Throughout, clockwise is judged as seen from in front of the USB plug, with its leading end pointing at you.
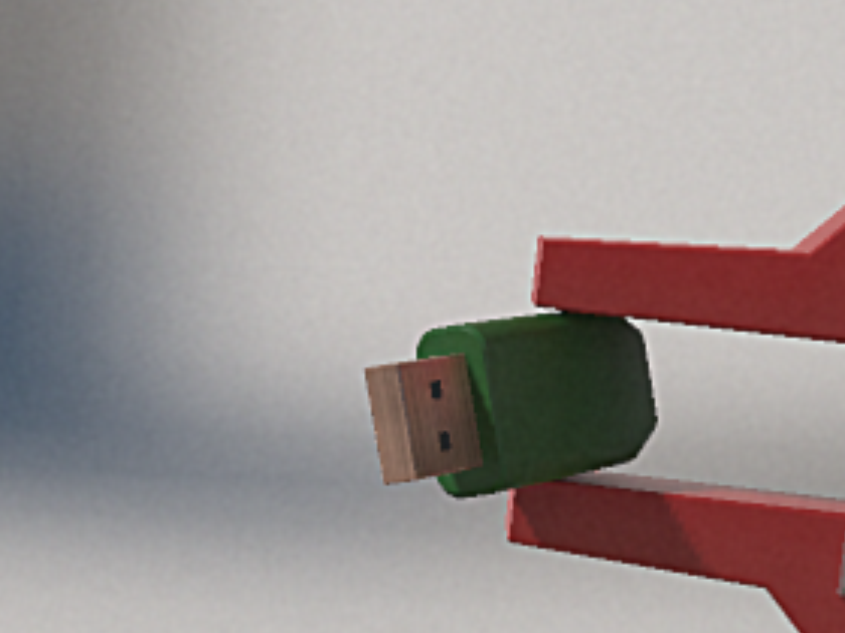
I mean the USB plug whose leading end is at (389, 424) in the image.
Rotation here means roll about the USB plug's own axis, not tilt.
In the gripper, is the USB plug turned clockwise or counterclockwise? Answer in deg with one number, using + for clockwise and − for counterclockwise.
-16
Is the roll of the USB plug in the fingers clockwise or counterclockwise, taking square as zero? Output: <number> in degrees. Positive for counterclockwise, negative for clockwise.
+16
